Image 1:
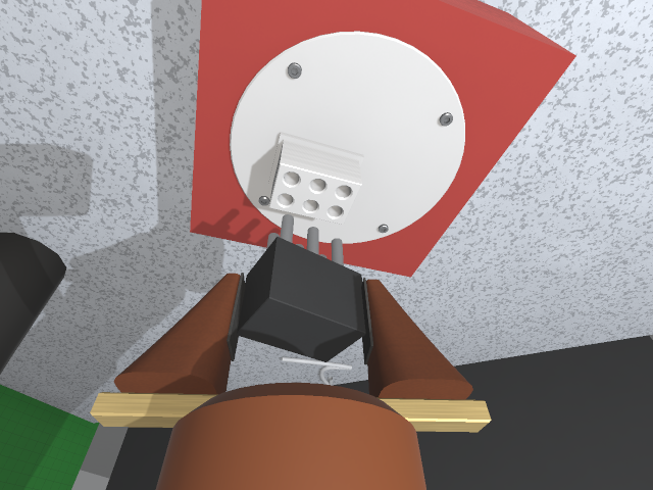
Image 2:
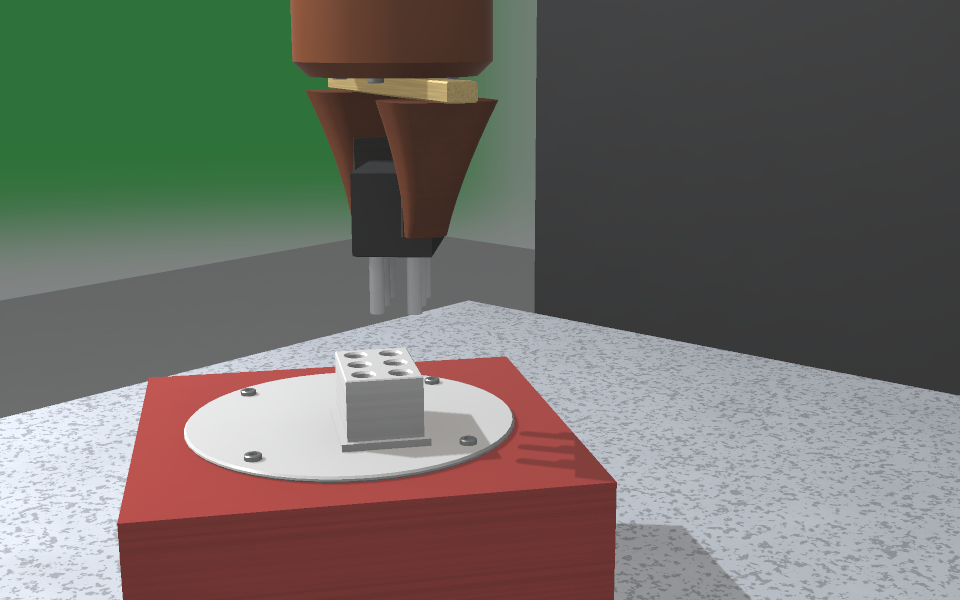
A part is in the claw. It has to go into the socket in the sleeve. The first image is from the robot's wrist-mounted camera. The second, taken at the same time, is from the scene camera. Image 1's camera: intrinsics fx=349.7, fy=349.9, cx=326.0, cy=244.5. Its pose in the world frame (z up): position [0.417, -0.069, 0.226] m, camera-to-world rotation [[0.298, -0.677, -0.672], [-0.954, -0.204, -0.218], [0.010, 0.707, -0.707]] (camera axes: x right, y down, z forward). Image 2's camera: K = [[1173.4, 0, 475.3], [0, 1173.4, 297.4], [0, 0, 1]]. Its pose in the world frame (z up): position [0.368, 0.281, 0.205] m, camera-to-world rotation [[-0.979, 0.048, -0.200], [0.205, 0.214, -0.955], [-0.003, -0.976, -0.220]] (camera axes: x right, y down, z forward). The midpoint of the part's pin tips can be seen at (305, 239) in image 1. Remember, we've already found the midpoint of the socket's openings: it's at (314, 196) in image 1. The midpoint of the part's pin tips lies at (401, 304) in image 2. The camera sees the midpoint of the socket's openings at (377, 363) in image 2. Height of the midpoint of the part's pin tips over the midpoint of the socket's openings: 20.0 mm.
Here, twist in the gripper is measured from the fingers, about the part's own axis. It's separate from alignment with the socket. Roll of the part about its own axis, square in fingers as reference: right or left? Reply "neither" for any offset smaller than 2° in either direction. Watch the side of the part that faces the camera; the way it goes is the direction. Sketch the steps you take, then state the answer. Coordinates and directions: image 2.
Across its tip, its midline runs from (378, 304) to (424, 305)
Square in the fingers, that would run from (379, 306) to (422, 302)
So it's rolled about 29° left
So: Left
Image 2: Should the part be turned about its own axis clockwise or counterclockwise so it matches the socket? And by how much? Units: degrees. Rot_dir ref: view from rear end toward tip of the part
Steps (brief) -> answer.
Across its tip, its midline runs from (378, 304) to (424, 305)
Matched to the socket, that would run from (378, 305) to (424, 303)
So it's rolled about 16° clockwise
So: 16° counterclockwise
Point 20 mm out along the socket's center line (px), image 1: (313, 226)
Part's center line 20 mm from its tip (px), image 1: (304, 275)
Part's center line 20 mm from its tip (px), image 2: (400, 244)
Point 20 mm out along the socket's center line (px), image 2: (376, 305)
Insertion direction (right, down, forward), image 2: [0.00, 0.98, 0.22]
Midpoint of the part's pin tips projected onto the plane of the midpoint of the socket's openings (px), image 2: (402, 362)
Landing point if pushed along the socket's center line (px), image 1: (307, 209)
